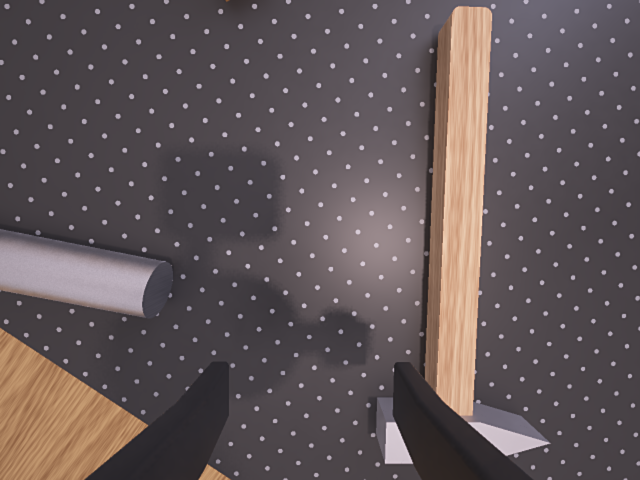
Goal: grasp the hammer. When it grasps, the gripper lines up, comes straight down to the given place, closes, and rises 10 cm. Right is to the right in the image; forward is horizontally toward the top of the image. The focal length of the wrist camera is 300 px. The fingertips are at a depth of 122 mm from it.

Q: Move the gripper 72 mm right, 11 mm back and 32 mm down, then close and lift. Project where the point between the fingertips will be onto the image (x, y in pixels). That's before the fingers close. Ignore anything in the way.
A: (449, 374)

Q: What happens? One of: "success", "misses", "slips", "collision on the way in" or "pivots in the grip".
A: success

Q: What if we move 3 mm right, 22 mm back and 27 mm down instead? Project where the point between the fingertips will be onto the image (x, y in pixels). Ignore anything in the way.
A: (318, 401)

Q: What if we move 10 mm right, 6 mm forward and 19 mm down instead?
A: (333, 354)

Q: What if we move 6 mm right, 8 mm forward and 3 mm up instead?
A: (327, 374)

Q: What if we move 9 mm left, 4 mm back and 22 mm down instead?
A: (292, 373)
